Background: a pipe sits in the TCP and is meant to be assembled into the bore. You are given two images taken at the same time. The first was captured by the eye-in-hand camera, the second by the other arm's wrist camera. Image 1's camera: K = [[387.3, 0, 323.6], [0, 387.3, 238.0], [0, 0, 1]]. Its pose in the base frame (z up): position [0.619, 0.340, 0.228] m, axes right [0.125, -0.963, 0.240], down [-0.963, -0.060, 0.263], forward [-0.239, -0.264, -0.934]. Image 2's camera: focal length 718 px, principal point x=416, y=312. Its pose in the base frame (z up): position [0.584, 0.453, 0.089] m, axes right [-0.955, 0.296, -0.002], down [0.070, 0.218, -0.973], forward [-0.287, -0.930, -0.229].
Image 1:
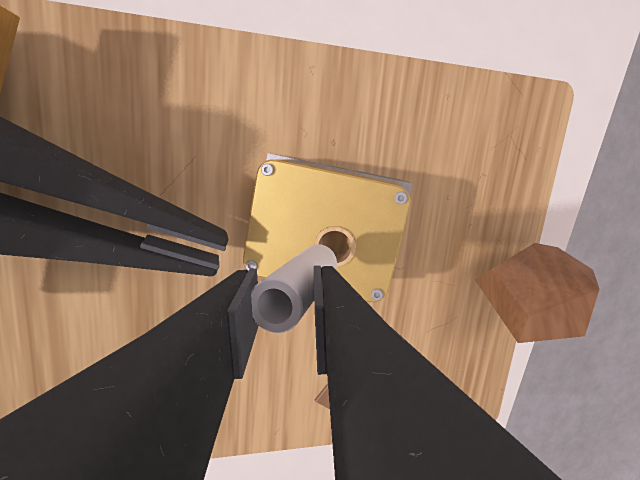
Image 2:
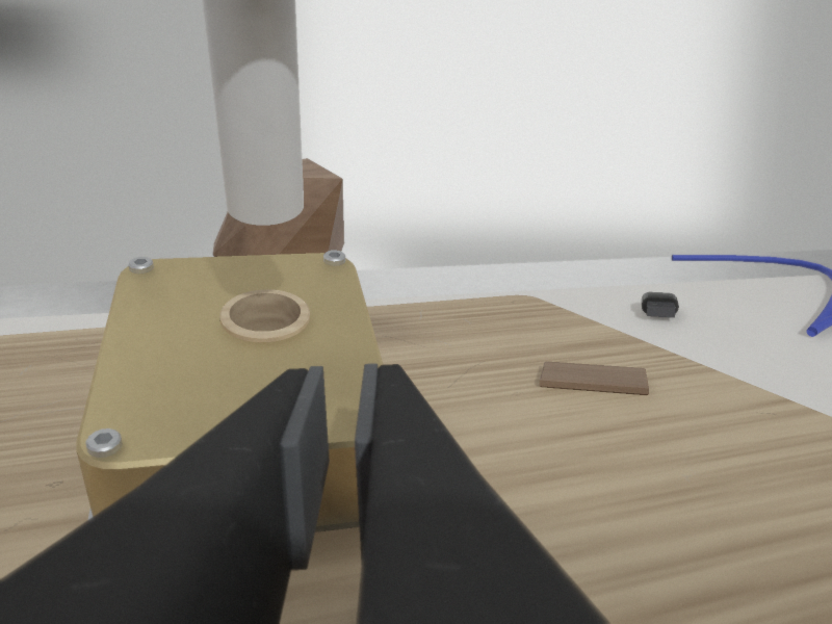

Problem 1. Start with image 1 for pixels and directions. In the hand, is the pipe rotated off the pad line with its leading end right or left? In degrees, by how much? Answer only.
13° right
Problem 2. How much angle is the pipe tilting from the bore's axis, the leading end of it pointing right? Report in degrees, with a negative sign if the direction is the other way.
+5
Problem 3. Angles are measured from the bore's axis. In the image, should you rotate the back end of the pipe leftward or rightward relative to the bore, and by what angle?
Rightward, 5°
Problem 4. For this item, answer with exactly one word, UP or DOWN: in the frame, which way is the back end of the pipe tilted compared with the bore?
UP
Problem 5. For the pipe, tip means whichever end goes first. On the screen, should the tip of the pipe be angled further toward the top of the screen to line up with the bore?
Yes
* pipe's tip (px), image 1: x=318, y=262
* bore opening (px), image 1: x=334, y=247
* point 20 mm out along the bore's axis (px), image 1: x=331, y=257
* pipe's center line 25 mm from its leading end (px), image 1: x=304, y=276
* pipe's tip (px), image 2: x=265, y=204
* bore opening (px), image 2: x=265, y=311
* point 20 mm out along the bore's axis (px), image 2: x=261, y=236
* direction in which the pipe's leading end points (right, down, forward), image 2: [-0.06, 0.78, 0.63]
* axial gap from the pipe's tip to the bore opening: 29.8 mm
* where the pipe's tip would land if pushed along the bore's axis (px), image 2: x=270, y=322
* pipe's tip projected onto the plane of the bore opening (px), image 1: x=325, y=247
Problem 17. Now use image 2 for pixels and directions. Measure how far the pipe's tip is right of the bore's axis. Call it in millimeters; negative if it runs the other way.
+1.1
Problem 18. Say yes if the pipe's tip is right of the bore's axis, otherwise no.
yes
